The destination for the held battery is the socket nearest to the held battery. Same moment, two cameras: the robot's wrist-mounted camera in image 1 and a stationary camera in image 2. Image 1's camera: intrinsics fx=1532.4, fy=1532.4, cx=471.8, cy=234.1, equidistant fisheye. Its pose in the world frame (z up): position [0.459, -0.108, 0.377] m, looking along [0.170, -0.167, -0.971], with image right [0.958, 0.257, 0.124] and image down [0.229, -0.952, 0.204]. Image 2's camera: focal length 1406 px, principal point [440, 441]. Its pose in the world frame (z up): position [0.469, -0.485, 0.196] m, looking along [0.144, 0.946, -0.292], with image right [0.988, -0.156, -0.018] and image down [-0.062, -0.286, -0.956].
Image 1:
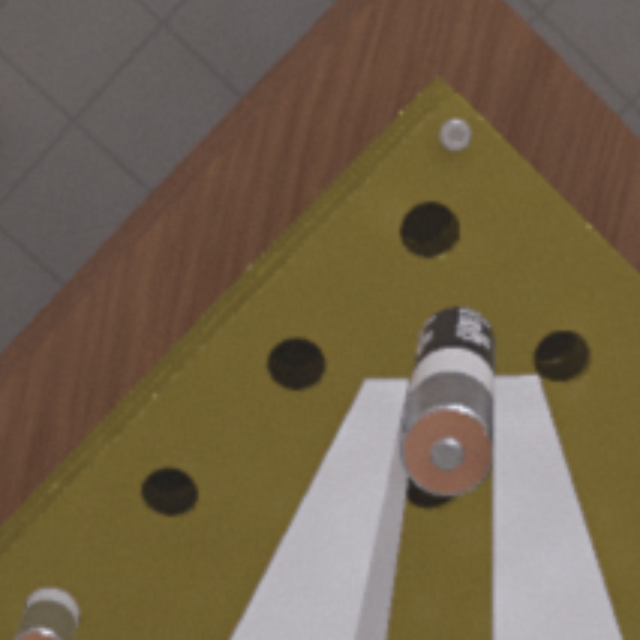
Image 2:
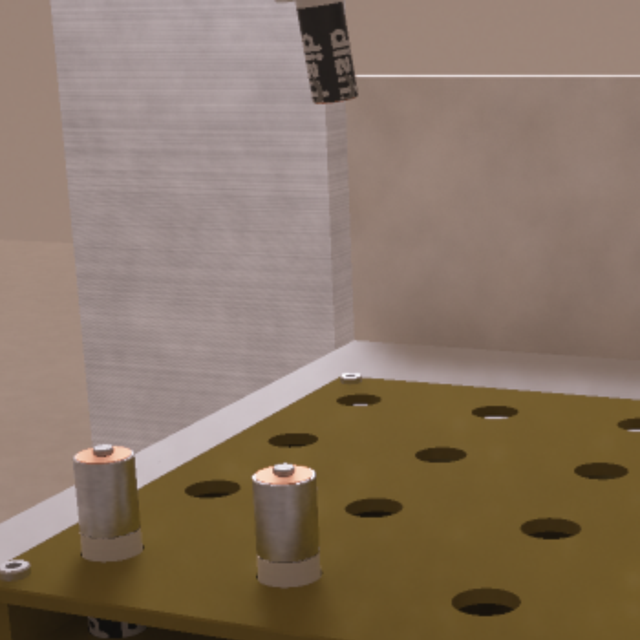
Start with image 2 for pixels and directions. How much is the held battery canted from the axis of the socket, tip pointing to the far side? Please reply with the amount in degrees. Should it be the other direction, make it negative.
+2.4
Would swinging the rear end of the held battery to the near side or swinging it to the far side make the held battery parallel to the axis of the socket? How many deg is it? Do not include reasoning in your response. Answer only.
2.4 degrees to the far side
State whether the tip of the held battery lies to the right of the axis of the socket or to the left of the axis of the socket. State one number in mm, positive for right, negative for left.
-2.8
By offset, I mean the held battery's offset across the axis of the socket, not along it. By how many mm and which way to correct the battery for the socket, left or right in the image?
2.8 mm right
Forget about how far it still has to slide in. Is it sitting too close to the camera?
Yes
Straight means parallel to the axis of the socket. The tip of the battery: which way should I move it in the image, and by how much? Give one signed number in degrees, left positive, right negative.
7.5°
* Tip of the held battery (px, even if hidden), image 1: [457, 343]
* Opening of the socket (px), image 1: [430, 231]
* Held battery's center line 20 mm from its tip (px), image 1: [453, 387]
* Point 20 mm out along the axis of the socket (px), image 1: [441, 255]
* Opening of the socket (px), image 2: [358, 400]
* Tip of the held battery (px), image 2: [335, 100]
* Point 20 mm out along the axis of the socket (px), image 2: [356, 319]
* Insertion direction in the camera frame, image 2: [0.02, 0.96, 0.29]
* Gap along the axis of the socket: 71.1 mm
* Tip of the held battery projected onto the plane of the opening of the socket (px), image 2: [347, 402]
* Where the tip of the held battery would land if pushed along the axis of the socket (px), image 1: [412, 236]
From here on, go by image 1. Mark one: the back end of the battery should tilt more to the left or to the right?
right
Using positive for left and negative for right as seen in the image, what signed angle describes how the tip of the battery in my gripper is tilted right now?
-7.9°
